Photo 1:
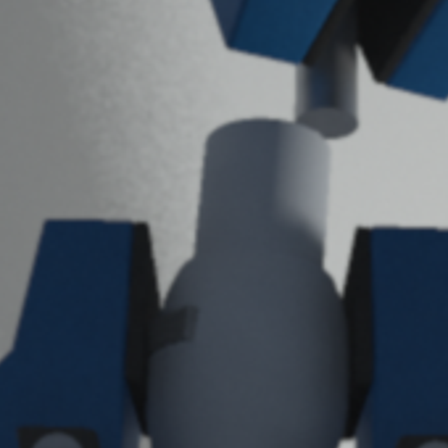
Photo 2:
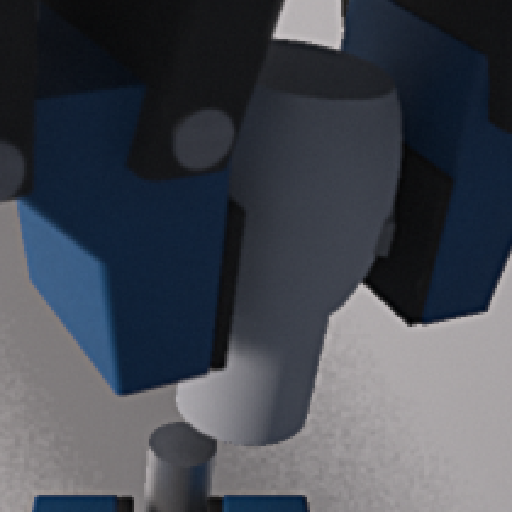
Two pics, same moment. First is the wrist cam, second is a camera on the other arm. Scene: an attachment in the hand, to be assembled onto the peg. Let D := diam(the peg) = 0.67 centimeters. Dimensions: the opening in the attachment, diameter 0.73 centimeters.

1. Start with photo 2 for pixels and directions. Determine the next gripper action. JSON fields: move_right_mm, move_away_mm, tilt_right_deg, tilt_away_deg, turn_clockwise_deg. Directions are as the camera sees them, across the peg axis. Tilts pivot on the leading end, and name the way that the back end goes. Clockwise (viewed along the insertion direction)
{"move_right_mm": -5.2, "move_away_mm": -3.1, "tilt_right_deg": -2, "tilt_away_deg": -3, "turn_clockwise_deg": 0}
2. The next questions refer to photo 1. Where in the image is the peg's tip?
[326, 124]
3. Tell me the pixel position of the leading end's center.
[268, 146]
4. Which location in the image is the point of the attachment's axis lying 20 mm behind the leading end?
[252, 330]
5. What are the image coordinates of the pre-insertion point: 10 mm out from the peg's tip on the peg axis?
[327, 210]
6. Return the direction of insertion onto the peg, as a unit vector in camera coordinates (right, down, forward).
[0.02, -0.96, 0.29]
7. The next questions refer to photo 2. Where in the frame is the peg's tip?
[183, 443]
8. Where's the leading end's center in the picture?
[241, 407]
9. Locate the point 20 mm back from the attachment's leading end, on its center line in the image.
[274, 226]
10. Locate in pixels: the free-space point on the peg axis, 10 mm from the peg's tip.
[191, 361]
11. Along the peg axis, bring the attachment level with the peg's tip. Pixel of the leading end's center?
[237, 430]
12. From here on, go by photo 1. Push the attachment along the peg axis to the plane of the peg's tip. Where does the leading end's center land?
[268, 121]
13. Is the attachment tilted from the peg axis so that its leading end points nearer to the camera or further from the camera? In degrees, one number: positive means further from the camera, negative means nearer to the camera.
-1
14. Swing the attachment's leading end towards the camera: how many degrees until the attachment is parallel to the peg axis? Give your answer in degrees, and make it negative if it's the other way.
-1
